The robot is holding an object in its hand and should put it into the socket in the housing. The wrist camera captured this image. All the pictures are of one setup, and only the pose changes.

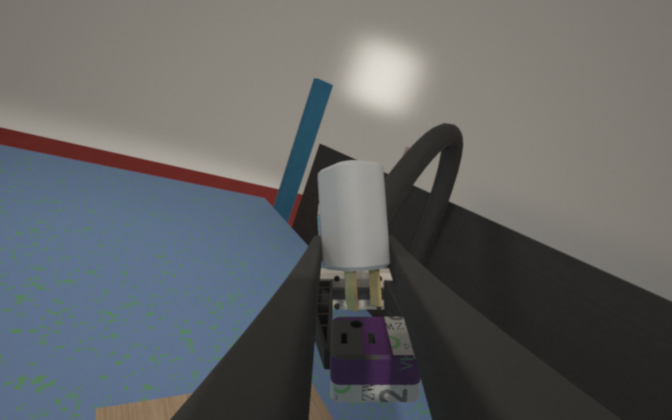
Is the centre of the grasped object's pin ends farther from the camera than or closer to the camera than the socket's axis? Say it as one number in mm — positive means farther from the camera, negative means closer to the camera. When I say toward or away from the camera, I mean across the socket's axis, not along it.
-5.8
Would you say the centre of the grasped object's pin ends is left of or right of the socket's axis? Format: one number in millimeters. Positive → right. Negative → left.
+0.2
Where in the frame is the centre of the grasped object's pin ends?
(358, 306)
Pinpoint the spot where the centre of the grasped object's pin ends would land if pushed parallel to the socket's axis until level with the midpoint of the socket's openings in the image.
(357, 338)
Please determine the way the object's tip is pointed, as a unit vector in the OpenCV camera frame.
[0.06, 0.99, -0.08]

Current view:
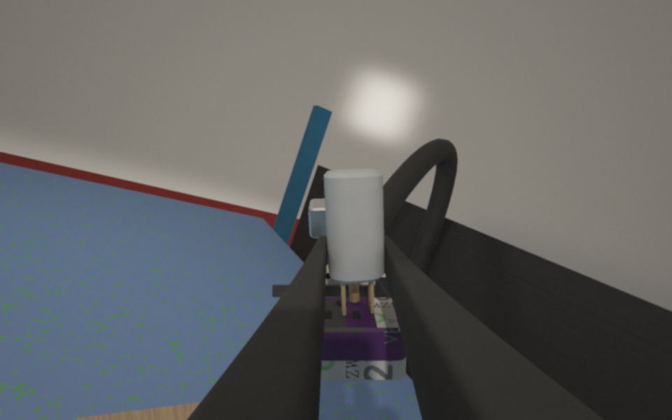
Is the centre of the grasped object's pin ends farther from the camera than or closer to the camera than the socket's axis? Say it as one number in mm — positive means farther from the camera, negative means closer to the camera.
+0.5
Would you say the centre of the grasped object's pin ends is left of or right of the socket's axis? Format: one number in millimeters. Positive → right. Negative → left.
+6.6
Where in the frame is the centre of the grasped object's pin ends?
(356, 306)
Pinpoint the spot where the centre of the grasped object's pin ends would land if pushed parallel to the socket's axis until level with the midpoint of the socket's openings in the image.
(356, 308)
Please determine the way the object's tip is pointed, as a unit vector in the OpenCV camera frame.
[0.04, 0.98, 0.17]

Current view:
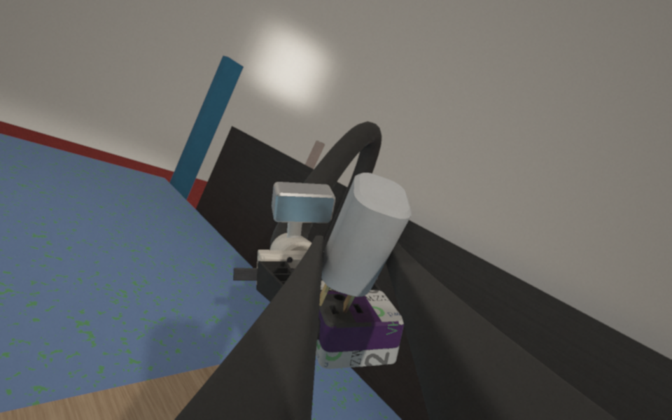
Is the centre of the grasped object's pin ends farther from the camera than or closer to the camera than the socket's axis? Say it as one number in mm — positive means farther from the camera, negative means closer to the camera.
-2.1
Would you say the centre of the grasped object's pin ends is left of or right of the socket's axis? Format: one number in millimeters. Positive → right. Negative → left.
-5.4
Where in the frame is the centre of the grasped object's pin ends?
(333, 297)
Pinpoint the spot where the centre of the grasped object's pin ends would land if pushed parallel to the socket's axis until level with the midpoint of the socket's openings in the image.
(332, 303)
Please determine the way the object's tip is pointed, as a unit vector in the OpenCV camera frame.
[-0.33, 0.81, 0.49]

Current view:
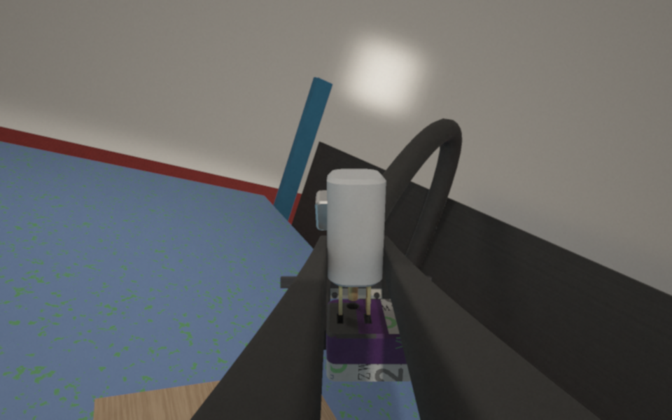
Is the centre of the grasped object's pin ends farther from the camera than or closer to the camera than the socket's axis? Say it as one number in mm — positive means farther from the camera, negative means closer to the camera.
0.0
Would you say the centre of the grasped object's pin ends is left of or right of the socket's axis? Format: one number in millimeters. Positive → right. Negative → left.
0.0
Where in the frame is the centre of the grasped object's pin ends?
(353, 305)
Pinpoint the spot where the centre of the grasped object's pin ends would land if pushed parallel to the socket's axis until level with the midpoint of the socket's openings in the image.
(353, 312)
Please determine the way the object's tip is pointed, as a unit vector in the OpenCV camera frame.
[0.00, 0.96, 0.26]
